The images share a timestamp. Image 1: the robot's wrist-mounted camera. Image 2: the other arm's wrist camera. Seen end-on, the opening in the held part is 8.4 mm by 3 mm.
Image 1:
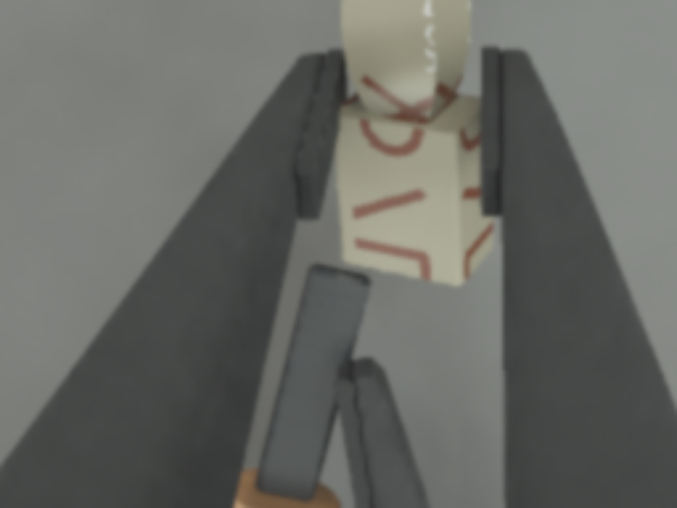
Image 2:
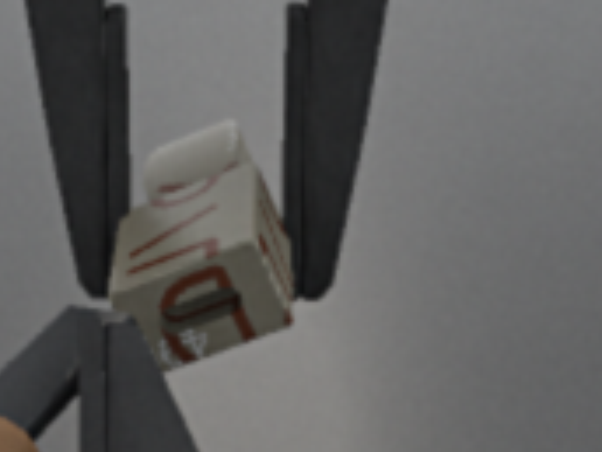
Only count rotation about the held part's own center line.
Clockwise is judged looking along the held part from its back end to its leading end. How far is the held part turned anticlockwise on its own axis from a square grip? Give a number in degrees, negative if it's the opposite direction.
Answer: -23
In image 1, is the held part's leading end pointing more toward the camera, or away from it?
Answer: Away
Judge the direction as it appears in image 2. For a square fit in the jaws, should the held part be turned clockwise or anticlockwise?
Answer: Clockwise
